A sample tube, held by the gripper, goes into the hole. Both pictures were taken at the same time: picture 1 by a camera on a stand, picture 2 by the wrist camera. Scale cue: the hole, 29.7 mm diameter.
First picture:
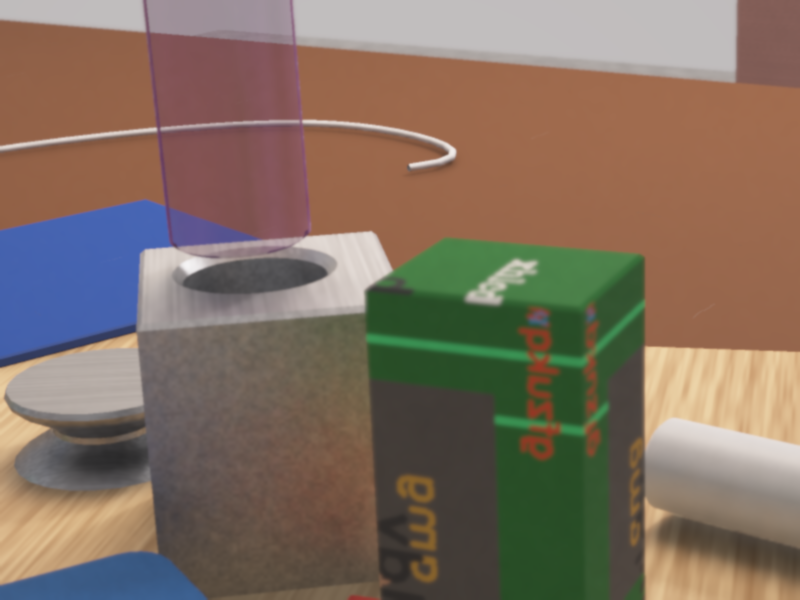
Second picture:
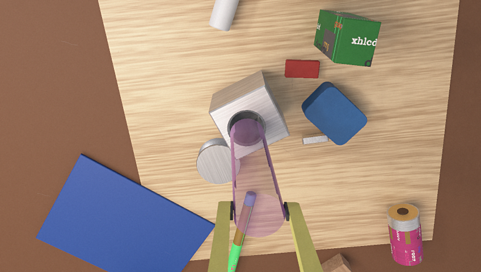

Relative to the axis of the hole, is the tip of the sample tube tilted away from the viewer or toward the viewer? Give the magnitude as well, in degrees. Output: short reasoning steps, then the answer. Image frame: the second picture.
Tip at (247, 134)
50 mm back along its center line: (251, 160)
If it were straight, that would be at (248, 160)
The difference has a component of 0.2 px away from the viewer
At about 1.24 px/mm, that's 0.2 / 1.24 = 0.2 mm
Its rear end leans asin(0.2 / 50) = 0° that way
So: 0°
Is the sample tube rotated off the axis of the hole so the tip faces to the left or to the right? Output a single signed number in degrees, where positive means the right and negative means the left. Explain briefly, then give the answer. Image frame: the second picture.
Tip at (247, 134)
50 mm back along its center line: (251, 160)
If it were straight, that would be at (248, 160)
The difference has a component of 2.6 px to the right
At about 1.38 px/mm, that's 2.6 / 1.38 = 1.9 mm
Its rear end leans asin(1.9 / 50) = 2° that way, so its tip points to the left
So: -2
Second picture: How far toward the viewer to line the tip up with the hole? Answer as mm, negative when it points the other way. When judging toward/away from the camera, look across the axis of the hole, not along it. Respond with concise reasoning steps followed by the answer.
The second picture: tip at (247, 134), hole at (246, 128)
The first picture: tip at (240, 238), hole at (254, 268)
Let g be the gap along the axis, d the offset away from the second picture's camera, and s the offset to the right in the second picture
s ≈ 0.0 mm
In the second picture it looks 4.7 mm out along the axis: 0.37 g + 0.93 d = 4.7
In the first picture it looks 6.4 mm out along the axis: 0.96 g + 0.11 d - 0.26 s = 6.4
Solving: g = 6.4 mm, d = 2.5 mm
So: 2.5
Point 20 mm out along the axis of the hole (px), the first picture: (247, 173)
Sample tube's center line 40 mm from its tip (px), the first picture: (222, 42)
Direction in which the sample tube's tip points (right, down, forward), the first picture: [0.06, 0.94, 0.34]
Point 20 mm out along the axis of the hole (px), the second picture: (247, 137)
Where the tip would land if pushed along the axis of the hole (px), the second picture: (246, 131)
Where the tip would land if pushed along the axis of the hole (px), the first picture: (243, 268)
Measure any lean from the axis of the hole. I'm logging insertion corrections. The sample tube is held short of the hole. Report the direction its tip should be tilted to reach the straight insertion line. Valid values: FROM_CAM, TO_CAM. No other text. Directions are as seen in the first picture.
TO_CAM
